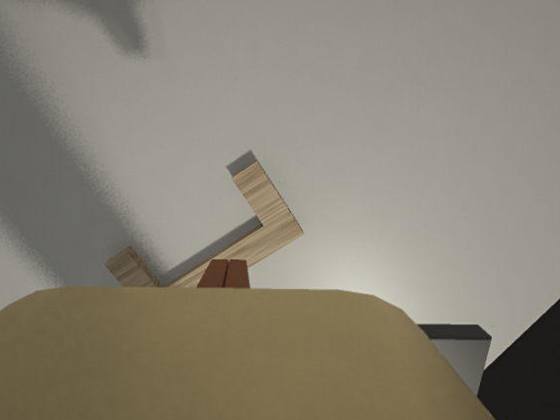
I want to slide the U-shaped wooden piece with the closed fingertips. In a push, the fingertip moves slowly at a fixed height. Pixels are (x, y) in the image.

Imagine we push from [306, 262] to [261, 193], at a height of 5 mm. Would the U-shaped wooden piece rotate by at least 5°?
Yes
